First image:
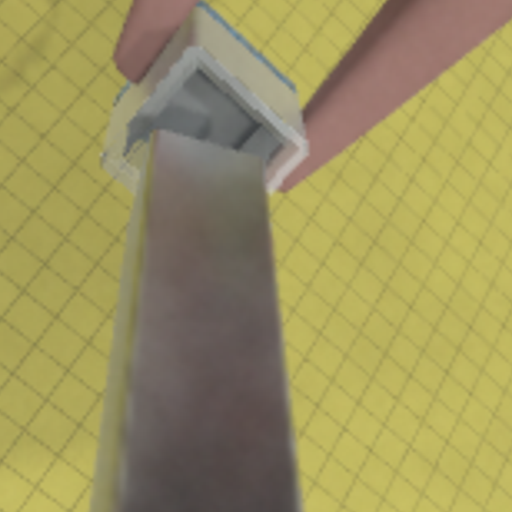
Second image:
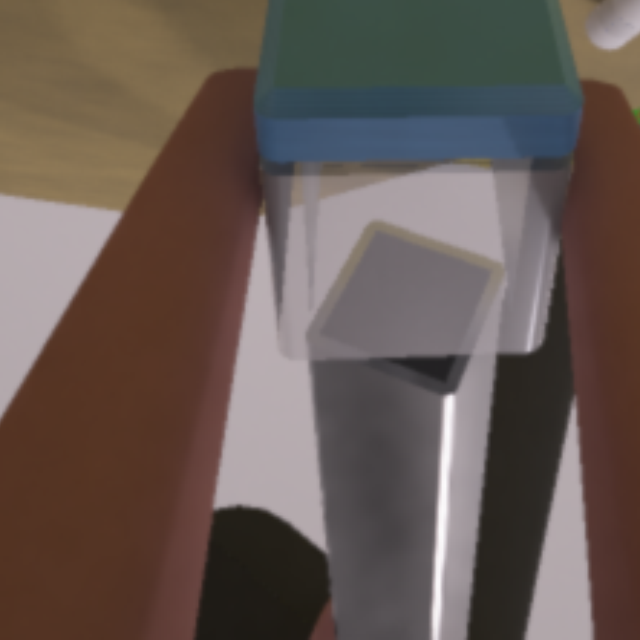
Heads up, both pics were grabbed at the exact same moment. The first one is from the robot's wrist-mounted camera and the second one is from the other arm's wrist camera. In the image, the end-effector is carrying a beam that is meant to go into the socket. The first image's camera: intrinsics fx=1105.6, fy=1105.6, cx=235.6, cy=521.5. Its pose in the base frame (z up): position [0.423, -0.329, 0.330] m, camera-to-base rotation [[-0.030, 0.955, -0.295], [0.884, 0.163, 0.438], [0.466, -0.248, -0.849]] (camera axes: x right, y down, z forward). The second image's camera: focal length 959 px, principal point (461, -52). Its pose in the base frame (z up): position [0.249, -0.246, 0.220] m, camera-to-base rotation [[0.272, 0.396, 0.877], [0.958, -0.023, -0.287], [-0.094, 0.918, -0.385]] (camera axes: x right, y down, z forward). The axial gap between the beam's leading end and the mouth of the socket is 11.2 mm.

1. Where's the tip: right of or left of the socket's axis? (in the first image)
Left
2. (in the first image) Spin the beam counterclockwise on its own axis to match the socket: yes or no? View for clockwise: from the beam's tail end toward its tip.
No
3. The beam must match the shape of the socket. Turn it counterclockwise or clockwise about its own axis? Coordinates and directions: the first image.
Clockwise
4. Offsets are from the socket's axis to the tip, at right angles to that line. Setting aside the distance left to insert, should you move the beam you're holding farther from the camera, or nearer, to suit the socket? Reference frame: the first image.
Nearer
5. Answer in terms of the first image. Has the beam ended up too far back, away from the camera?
Yes
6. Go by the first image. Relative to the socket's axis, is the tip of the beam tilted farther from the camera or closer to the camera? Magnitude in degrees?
0.9 deg closer
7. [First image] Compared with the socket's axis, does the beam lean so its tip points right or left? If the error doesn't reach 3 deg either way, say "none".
none
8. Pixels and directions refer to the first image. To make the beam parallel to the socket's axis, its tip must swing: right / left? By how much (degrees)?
0.3 deg right
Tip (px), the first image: (194, 198)
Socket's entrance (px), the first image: (204, 155)
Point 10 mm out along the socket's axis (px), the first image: (203, 182)
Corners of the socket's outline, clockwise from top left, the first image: (197, 70), (286, 149), (210, 233), (122, 161)
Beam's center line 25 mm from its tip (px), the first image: (192, 286)
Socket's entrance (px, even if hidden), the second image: (408, 244)
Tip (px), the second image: (408, 301)
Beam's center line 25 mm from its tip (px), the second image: (407, 435)
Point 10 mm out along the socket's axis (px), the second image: (406, 313)
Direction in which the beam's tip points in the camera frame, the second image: [0.04, -0.81, -0.59]
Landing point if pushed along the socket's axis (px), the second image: (411, 225)
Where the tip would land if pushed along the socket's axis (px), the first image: (195, 168)
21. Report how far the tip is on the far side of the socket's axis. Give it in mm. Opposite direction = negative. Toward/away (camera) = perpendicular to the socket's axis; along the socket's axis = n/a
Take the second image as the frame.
2
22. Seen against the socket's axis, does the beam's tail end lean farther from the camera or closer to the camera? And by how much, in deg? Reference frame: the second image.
0.6 deg farther
